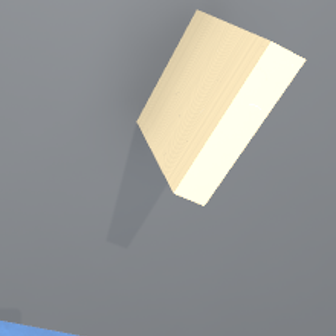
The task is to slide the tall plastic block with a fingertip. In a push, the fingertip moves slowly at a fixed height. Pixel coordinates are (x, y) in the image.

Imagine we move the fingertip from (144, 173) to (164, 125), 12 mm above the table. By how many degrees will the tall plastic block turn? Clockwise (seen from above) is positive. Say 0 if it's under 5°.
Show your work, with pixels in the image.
In the image, it goes mostly up.
The center of mass is at (200, 98). Projected to the push's height, it's at (182, 80).
The push's line passes through the center of mass.
Pushing up, through the center of mass, slides it with almost no turn.
Answer: 0
